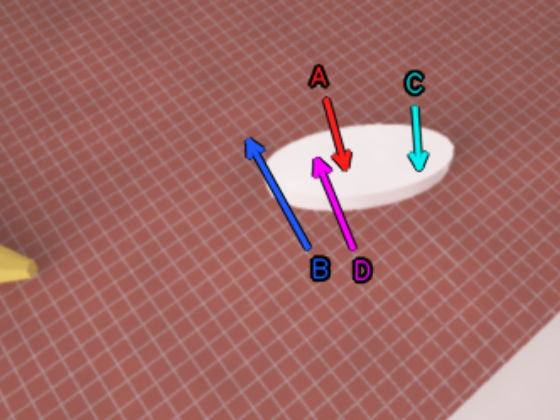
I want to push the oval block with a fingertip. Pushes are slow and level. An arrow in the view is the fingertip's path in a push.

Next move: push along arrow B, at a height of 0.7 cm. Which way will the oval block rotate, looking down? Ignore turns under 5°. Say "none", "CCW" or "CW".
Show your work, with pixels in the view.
The push goes from (307, 247) to (249, 141).
In the view, it goes mostly up.
The center of mass is at (359, 166).
The push's line passes left of the center of mass.
Pushing up, left of the center of mass, turns it clockwise.
Answer: CW
